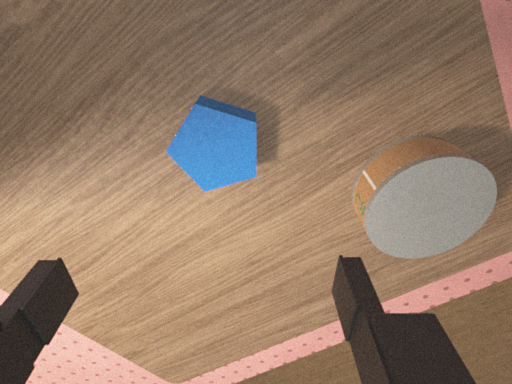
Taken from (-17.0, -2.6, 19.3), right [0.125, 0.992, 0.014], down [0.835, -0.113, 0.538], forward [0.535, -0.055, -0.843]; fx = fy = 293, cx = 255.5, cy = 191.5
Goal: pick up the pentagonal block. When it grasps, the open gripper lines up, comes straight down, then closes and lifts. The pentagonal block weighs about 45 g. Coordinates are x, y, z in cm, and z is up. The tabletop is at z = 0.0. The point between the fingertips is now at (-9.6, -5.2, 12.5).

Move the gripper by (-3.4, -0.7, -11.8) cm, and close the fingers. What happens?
It slips out as the fingers close.
